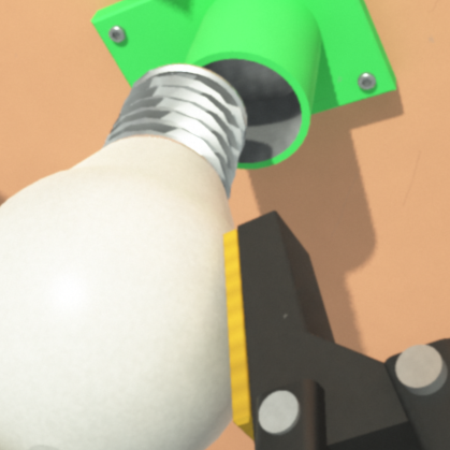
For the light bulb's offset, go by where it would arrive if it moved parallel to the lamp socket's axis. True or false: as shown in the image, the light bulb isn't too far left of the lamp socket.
False
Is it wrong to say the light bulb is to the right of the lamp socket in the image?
Yes
